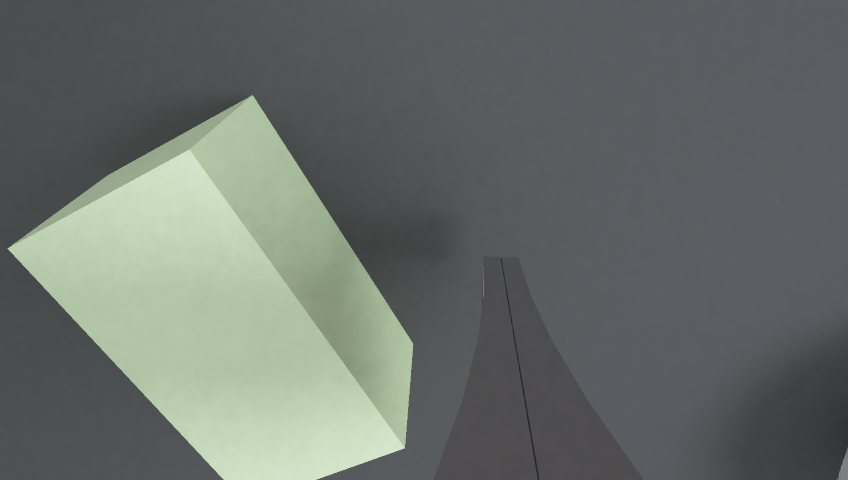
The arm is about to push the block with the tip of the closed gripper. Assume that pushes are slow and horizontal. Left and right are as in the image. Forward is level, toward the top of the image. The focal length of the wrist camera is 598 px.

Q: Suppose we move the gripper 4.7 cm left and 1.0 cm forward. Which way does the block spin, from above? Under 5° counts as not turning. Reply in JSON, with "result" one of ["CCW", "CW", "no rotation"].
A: {"result": "CCW"}

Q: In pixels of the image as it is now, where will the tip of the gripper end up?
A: [251, 235]

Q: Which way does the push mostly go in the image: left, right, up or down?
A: left

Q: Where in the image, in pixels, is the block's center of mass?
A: [249, 305]
